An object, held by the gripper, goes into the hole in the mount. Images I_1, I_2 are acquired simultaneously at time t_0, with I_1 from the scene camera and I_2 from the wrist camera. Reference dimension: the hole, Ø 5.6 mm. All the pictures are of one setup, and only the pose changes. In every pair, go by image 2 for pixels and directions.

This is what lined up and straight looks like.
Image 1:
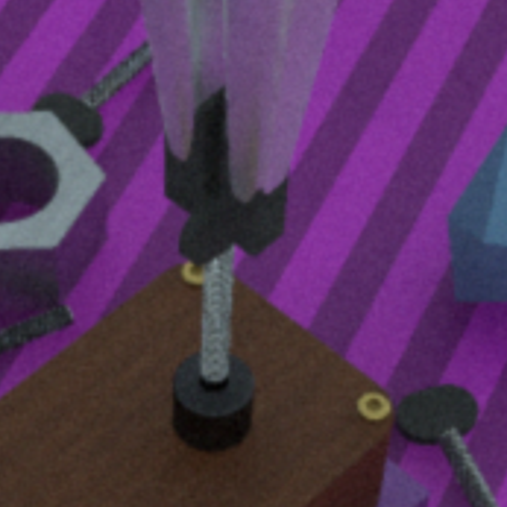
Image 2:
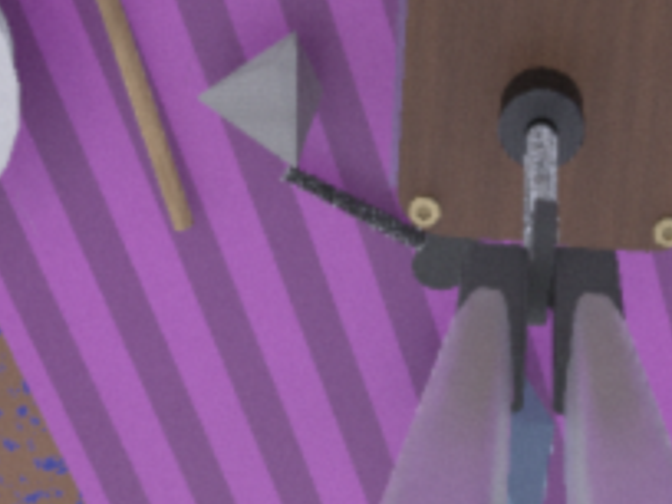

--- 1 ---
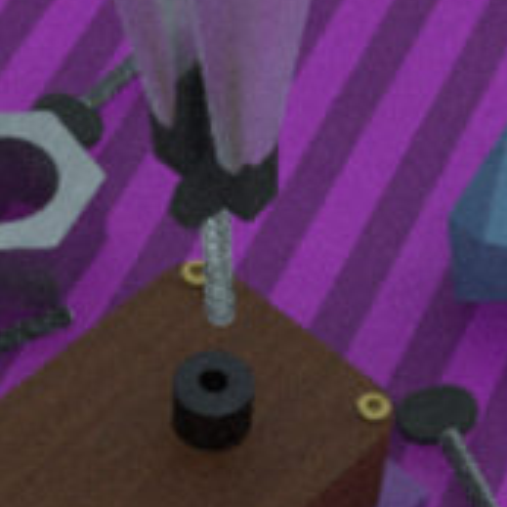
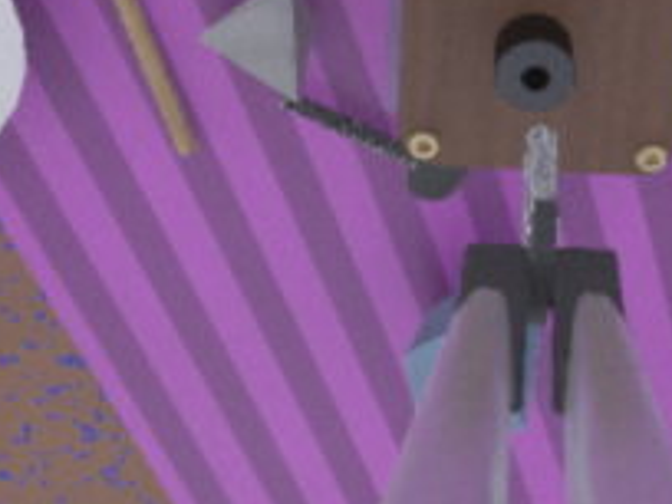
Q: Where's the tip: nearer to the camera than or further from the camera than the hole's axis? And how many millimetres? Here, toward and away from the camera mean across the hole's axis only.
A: further, 1.5 mm
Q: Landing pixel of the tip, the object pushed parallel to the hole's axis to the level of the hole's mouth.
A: (537, 85)

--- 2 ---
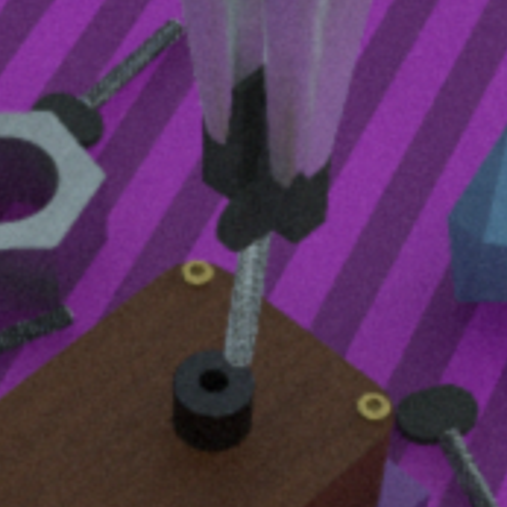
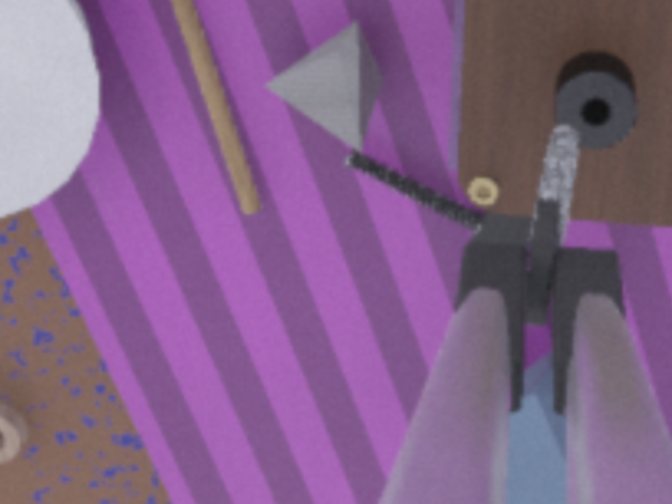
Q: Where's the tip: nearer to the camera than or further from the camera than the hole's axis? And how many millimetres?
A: nearer, 0.2 mm
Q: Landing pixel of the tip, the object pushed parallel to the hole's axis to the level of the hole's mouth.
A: (566, 111)

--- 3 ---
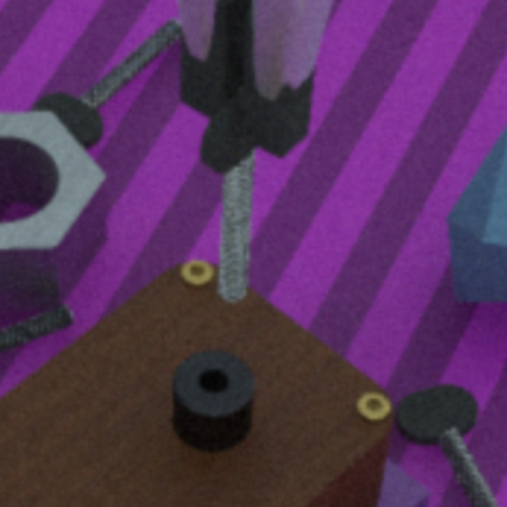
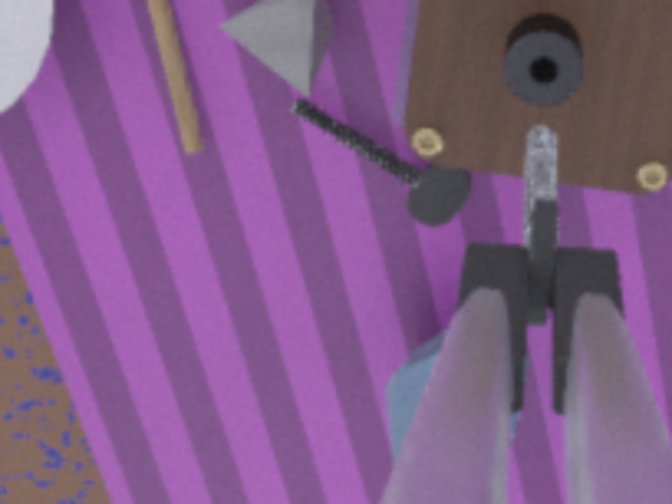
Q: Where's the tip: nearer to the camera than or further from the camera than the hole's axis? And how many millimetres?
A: further, 4.2 mm
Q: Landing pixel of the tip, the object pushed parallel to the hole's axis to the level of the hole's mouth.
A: (541, 91)

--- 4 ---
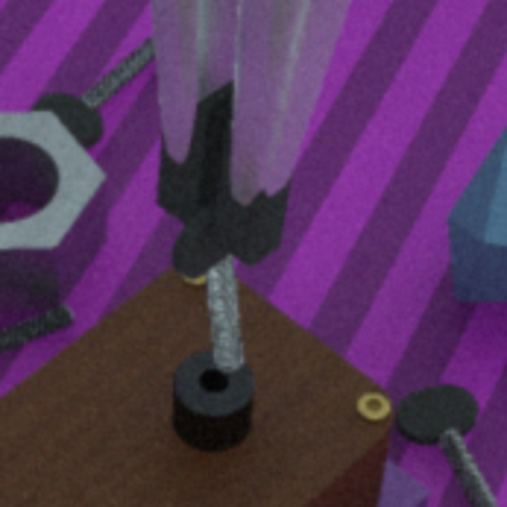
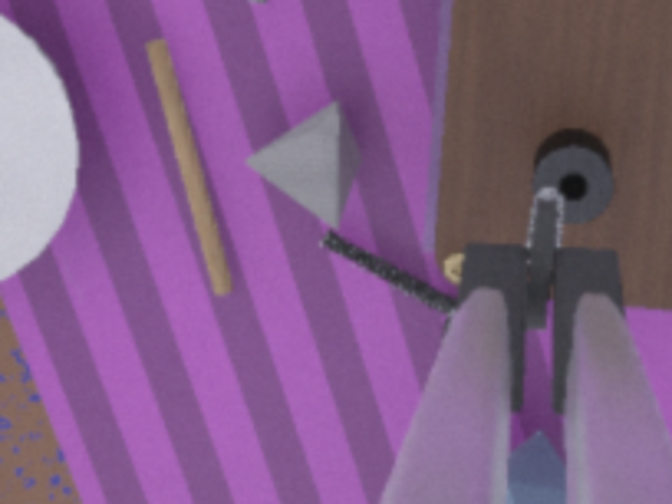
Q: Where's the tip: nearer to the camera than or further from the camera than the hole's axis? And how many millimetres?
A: nearer, 1.9 mm
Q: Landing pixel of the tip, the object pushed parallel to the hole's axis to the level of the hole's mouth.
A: (549, 177)

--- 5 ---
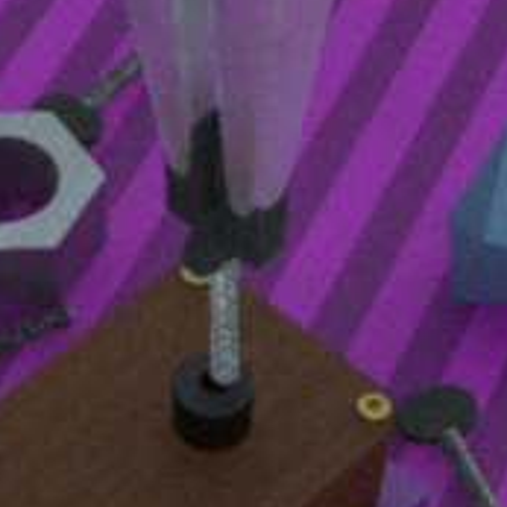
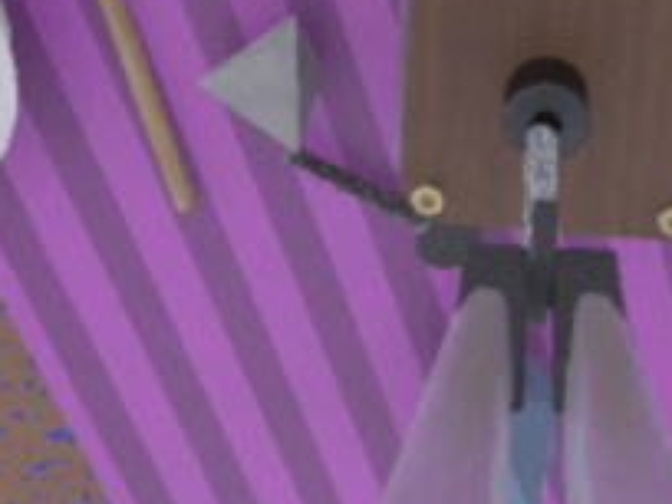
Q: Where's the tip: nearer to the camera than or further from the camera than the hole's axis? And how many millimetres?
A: further, 2.1 mm
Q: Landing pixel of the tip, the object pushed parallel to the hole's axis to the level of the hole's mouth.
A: (541, 136)
